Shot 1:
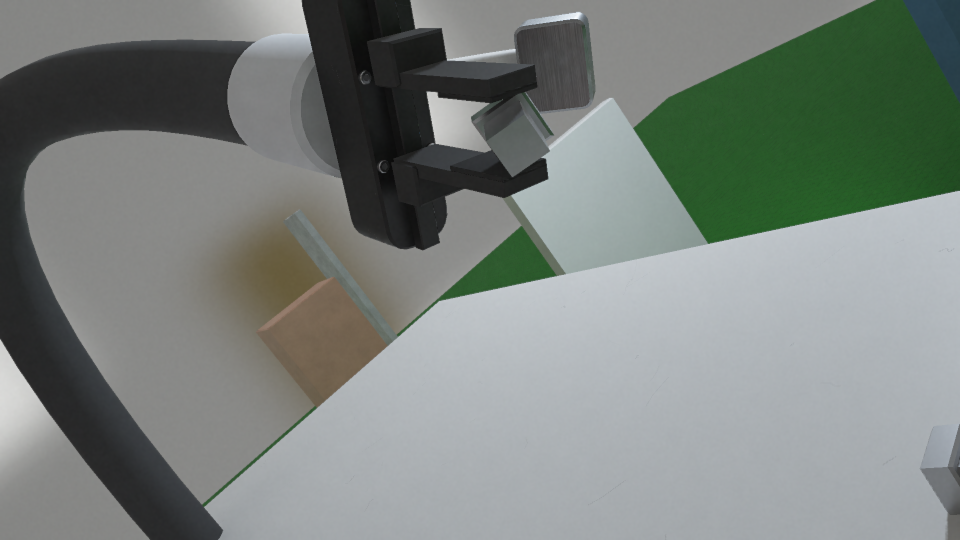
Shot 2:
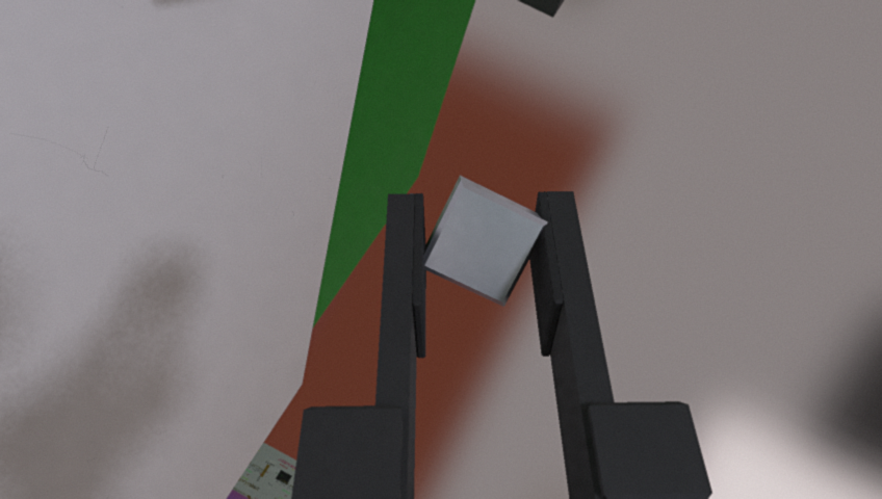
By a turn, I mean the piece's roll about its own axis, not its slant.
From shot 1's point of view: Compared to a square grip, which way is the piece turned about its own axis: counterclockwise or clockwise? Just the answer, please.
counterclockwise

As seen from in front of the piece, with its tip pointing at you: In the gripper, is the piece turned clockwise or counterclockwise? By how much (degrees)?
counterclockwise, 27°

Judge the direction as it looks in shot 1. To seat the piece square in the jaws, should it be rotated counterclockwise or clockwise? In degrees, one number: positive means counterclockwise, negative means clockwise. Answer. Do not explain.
-27
